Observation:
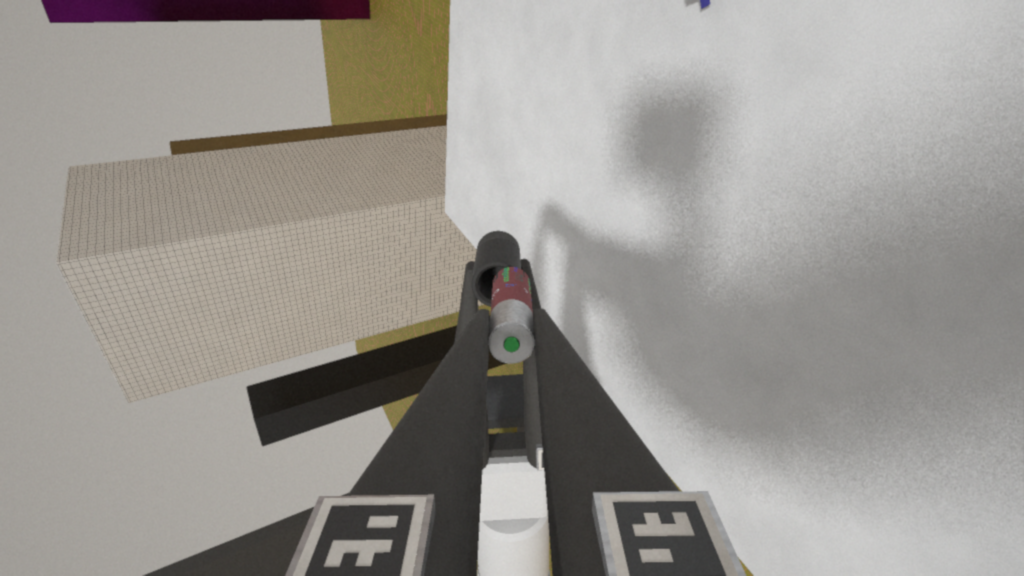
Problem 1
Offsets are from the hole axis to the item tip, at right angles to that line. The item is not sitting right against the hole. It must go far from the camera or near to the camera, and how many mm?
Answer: Far from the camera, by 2.5 mm.
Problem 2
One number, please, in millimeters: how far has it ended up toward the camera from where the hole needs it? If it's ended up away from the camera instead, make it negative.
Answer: +2.5 mm
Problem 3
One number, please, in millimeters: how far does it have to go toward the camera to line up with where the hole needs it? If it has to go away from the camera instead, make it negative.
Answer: -2.5 mm
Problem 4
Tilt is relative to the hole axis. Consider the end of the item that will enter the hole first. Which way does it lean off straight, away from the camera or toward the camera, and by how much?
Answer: Away from the camera, 3°
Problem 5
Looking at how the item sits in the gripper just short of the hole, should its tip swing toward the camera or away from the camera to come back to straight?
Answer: Its tip should swing 3° toward the camera.
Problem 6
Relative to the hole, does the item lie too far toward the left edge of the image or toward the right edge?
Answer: It lies too far toward the right edge.
